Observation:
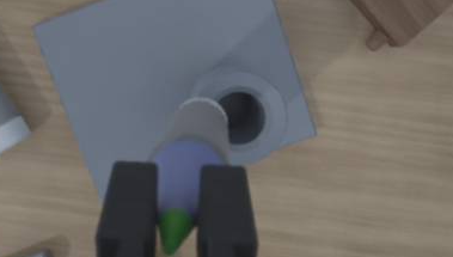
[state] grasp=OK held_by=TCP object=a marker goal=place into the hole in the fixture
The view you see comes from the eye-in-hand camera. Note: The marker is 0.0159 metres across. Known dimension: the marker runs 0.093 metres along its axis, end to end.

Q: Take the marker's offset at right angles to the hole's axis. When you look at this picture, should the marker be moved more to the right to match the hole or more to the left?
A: right
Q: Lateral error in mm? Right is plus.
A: -12 mm
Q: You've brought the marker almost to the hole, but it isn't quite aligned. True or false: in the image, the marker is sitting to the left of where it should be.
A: True
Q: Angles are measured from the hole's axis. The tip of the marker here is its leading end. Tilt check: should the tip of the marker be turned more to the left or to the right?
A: left
